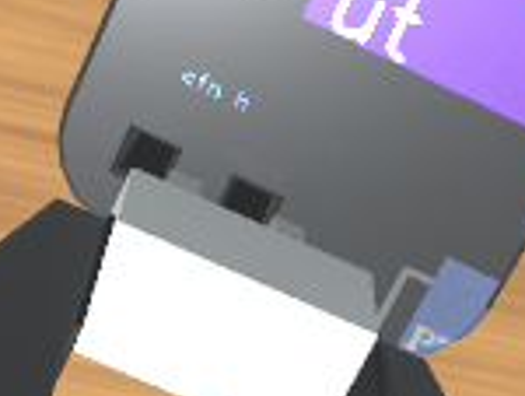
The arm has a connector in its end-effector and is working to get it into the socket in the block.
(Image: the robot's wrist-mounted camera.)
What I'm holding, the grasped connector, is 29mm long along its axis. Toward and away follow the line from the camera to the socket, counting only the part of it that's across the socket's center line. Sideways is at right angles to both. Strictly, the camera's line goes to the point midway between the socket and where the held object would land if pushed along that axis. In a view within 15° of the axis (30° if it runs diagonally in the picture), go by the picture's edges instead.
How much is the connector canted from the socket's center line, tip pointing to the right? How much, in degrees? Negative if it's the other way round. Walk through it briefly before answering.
Tip at x=231, y=213
20 mm back along its center line: x=222, y=296
If it were straight, that would be at x=197, y=296
The difference has a component of 22.4 px to the right
At about 10.72 px/mm, that's 22.4 / 10.72 = 2.1 mm
Its back end leans asin(2.1 / 20) = 6° that way, so its tip points to the left
So: -6

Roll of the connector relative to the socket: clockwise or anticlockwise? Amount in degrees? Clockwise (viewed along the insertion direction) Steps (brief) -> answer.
Across its tip, its midline runs from x=164, y=183 to x=297, y=242
Matched to the socket, that would run from x=164, y=184 to x=297, y=242
So it's rolled about 1° clockwise
So: Clockwise, 1°

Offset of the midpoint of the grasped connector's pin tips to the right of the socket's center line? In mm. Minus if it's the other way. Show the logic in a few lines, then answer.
Tip at x=231, y=213, socket at x=196, y=184
Gap along the axis ≈ 1.0 mm
Pushed straight in, it lands at x=233, y=209
Its miss has a component of 43.4 px to the right
Scale that way ≈ 9.38 px/mm
Offset = 43.4 / 9.38 = 4.6 mm
So: 4.6

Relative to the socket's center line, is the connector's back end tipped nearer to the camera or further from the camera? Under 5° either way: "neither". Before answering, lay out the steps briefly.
Tip at x=231, y=213
20 mm back along its center line: x=222, y=296
If it were straight, that would be at x=197, y=296
The difference has a component of 9.9 px nearer to the camera
At about 9.6 px/mm, that's 9.9 / 9.6 = 1.0 mm
Its back end leans asin(1.0 / 20) = 3° that way, so its tip points further from the camera
So: neither

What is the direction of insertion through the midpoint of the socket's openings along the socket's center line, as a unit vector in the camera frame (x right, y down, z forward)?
[0.12, -0.31, 0.94]

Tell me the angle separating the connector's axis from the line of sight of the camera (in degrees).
23°

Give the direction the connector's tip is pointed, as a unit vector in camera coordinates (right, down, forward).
[0.00, -0.30, 0.95]
